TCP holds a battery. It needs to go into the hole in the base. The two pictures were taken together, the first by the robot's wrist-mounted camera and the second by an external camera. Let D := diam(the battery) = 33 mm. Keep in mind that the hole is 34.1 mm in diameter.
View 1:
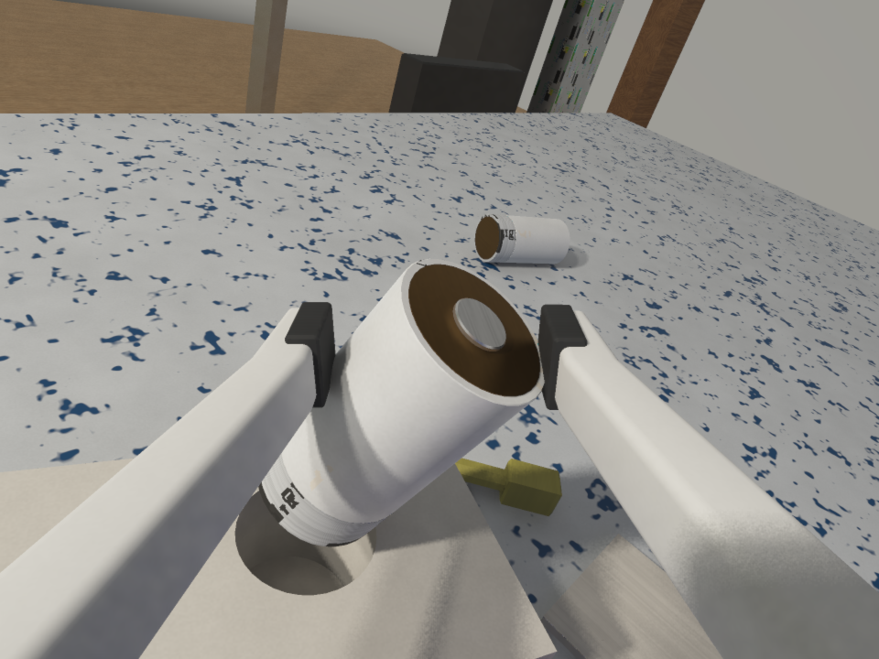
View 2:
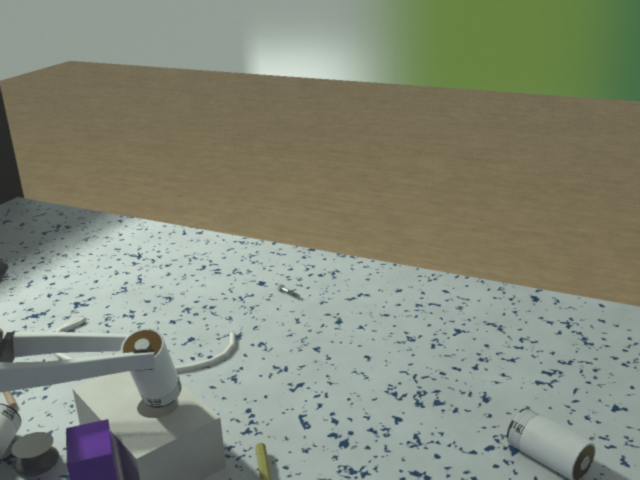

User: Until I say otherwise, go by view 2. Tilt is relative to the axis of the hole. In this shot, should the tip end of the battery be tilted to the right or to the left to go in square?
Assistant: It should be tilted to the left.
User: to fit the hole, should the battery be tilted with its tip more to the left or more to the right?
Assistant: left
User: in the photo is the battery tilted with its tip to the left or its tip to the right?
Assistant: right
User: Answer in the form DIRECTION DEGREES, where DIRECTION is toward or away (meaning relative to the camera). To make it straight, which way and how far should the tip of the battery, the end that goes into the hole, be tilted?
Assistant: toward 19.7
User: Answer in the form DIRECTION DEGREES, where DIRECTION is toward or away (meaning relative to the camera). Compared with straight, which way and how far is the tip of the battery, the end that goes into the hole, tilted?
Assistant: away 19.7
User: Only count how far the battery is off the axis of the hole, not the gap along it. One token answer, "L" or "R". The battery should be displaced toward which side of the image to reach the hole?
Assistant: L
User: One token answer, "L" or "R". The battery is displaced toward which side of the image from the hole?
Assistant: R
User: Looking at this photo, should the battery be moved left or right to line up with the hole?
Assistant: It should be moved left.
